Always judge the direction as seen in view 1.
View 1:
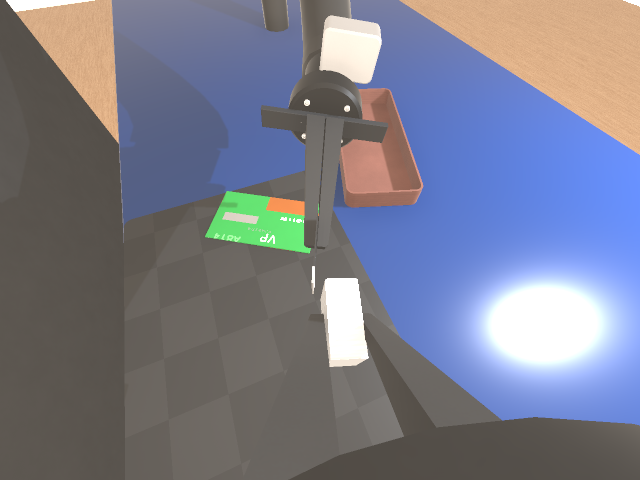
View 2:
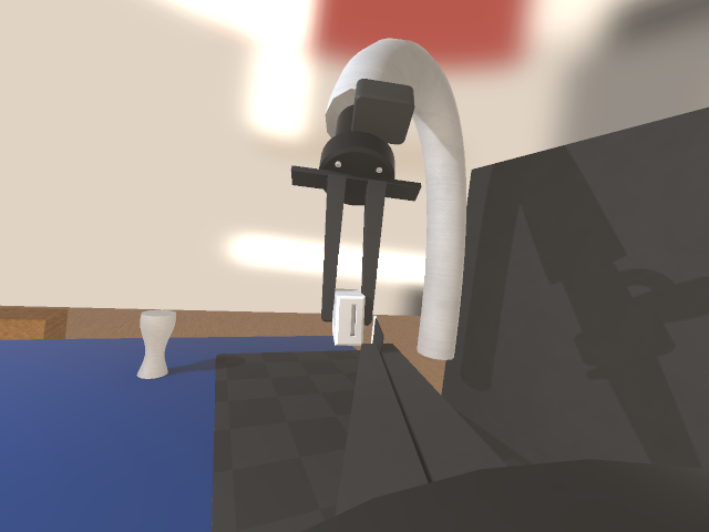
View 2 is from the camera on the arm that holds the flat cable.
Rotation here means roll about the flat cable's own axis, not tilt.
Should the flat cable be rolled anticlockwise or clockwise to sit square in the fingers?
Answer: Clockwise
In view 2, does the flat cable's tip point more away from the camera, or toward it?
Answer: Away
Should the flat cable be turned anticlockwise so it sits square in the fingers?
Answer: No
